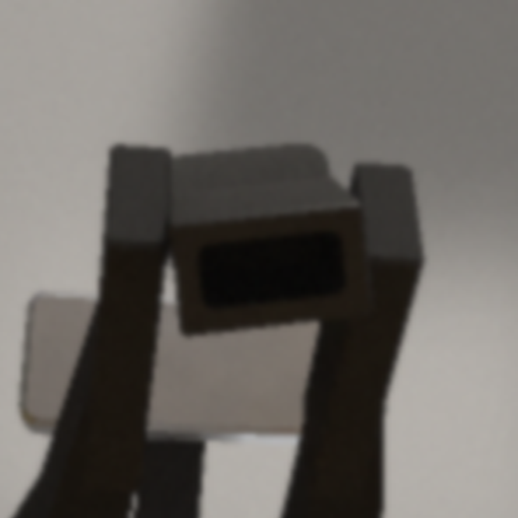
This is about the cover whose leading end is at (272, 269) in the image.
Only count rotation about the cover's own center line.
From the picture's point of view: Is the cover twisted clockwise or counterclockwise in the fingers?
Counterclockwise
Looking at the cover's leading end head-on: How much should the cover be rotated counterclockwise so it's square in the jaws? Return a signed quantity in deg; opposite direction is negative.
-11
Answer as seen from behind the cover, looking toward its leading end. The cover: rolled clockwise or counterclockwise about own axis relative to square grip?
Clockwise
